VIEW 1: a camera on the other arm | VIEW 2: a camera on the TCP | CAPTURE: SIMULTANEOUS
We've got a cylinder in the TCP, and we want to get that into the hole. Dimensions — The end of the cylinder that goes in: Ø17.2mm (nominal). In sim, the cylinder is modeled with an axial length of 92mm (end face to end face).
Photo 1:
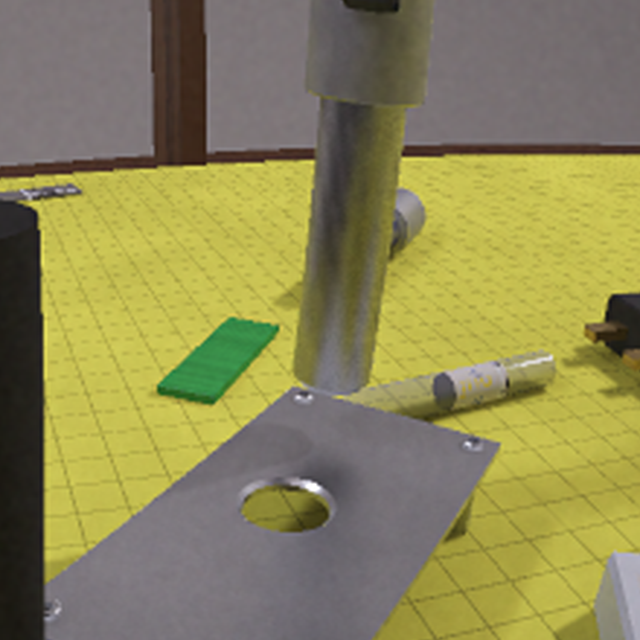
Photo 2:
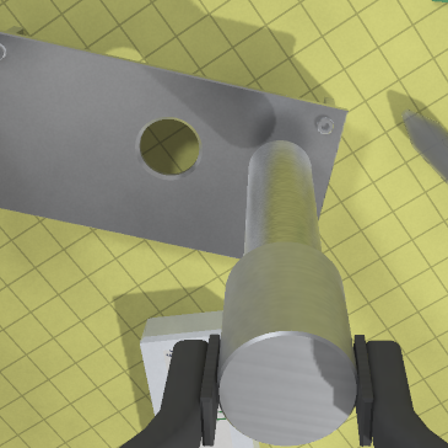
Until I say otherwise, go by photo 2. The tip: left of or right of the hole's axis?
right

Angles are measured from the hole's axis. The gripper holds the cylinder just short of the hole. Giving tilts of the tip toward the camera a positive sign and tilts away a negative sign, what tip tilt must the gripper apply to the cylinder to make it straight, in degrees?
-2.8°

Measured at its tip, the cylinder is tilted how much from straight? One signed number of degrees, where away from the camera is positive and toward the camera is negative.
-2.8°

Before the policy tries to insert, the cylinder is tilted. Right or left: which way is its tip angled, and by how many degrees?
Left, 2.1 degrees

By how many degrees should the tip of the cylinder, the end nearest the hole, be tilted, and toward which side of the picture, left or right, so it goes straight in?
2.1° to the right
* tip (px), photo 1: (329, 382)
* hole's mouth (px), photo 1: (286, 503)
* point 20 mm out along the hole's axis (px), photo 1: (293, 412)
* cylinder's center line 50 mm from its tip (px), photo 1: (358, 155)
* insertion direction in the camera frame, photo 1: [0.04, 0.90, 0.43]
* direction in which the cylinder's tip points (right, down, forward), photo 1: [-0.02, 0.90, 0.43]
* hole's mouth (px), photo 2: (168, 148)
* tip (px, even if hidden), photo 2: (279, 166)
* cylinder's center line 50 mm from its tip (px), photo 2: (283, 261)
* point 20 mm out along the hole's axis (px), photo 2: (157, 174)
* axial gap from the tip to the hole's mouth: 11.5 mm
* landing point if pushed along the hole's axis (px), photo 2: (280, 152)
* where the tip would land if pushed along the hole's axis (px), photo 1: (325, 429)
